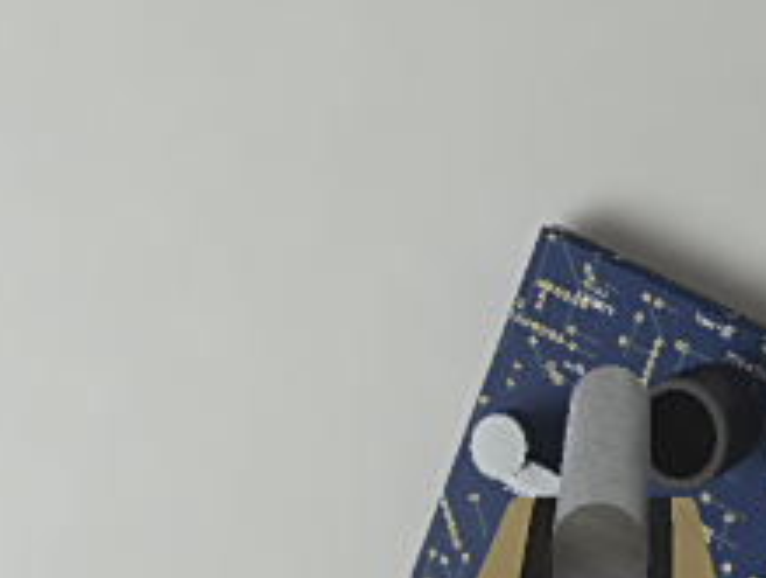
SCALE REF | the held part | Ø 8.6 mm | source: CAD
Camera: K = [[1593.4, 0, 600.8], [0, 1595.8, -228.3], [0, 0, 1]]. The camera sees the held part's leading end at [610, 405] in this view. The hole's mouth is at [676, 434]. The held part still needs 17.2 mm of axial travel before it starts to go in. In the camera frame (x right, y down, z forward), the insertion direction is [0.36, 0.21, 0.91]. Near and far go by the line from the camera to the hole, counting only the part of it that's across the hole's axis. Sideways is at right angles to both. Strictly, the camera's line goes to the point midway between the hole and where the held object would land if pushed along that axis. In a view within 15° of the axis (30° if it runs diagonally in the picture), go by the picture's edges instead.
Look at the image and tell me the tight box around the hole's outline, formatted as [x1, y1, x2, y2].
[638, 390, 715, 478]

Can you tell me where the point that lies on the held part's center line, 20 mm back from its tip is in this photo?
[604, 487]

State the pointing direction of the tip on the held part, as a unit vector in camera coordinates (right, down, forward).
[0.04, 0.01, 1.00]

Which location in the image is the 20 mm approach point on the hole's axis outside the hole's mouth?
[616, 464]

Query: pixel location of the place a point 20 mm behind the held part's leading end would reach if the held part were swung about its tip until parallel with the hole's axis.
[537, 435]

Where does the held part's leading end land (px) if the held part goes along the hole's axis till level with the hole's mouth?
[662, 384]

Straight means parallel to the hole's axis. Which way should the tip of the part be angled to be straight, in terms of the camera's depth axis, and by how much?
Toward the camera, 12°

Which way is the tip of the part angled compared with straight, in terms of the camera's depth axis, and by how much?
Away from the camera, 12°
